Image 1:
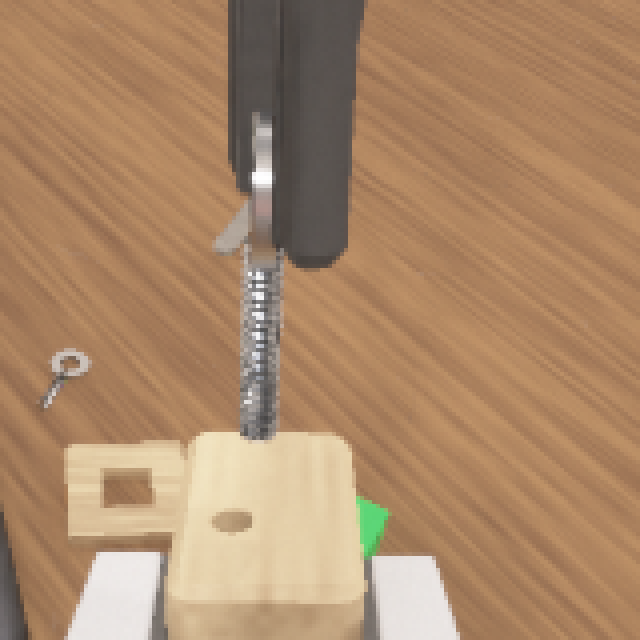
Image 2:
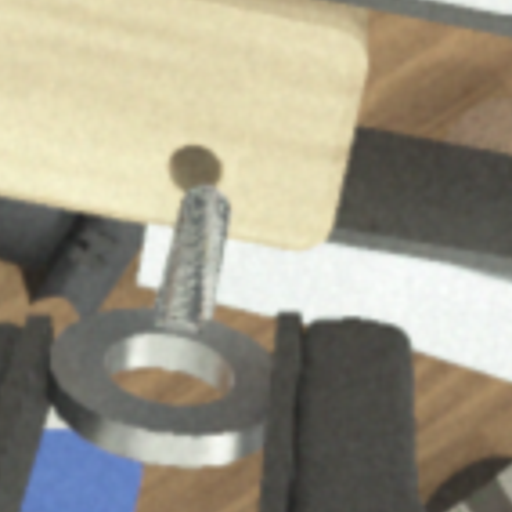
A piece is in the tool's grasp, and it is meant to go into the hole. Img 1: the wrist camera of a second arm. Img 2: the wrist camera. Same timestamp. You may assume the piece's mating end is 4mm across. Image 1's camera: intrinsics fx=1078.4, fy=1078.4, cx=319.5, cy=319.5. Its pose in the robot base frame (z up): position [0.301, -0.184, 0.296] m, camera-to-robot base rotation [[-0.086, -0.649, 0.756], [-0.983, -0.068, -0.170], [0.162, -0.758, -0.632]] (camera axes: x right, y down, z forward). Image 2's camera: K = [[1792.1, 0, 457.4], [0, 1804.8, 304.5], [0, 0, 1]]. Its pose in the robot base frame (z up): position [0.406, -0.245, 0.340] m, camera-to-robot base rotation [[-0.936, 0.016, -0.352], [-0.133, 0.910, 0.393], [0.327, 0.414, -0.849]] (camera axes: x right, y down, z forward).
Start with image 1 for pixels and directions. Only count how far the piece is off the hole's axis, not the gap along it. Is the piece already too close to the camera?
Yes
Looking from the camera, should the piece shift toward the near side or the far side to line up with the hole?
Far side
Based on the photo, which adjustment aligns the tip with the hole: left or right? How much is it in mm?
left, 2.5 mm
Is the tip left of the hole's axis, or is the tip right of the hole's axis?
right
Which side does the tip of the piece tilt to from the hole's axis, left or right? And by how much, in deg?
left, 1°
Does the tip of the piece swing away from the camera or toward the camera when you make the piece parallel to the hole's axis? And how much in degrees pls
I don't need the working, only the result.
away, 1°
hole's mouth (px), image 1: (232, 520)
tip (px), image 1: (257, 433)
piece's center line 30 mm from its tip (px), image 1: (266, 142)
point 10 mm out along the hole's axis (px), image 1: (232, 439)
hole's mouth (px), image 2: (194, 170)
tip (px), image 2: (206, 208)
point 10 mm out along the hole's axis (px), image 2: (182, 226)
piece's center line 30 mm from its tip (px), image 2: (158, 423)
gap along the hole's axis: 11.5 mm
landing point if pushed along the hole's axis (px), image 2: (217, 145)
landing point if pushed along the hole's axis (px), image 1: (256, 528)
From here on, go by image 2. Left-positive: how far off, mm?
-1.4 mm
